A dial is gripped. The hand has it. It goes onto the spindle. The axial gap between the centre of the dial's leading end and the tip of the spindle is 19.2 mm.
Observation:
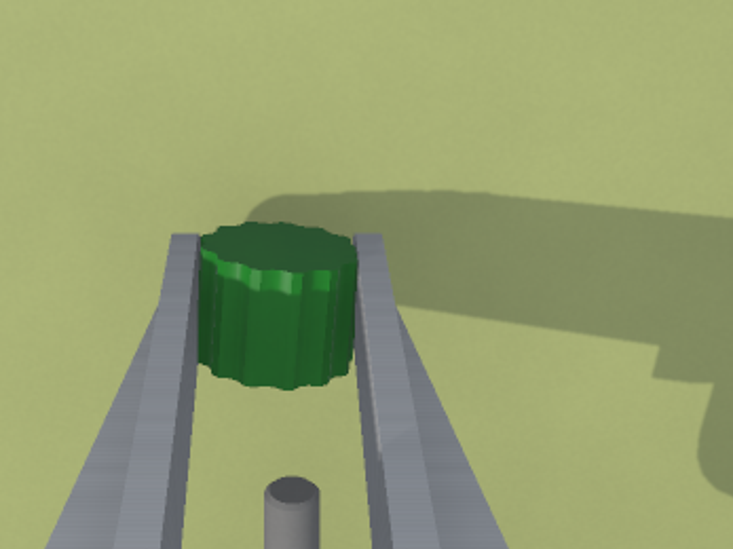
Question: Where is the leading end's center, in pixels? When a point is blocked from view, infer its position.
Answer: (273, 356)
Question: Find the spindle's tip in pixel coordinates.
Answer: (292, 489)
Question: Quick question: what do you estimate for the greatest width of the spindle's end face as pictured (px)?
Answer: 46
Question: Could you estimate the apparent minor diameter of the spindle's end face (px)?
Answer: 28
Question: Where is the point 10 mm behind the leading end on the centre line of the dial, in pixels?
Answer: (278, 278)
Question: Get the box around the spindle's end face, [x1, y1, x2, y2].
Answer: [269, 476, 315, 503]
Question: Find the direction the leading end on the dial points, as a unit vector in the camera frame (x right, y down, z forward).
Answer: [-0.07, 0.96, 0.28]
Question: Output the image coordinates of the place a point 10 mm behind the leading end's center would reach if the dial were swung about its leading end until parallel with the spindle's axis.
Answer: (272, 281)
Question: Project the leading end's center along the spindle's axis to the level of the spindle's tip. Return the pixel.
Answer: (273, 488)
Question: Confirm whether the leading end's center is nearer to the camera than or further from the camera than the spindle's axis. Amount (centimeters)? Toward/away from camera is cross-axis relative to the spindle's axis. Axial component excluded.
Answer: 0.02 cm further
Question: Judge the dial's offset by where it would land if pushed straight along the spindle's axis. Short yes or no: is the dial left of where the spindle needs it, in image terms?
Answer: Yes
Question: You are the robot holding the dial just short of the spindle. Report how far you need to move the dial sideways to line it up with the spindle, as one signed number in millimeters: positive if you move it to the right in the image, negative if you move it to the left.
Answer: +2.4 mm
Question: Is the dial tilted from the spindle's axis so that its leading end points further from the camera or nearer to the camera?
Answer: Nearer
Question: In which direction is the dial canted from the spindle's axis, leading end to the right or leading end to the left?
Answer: Left
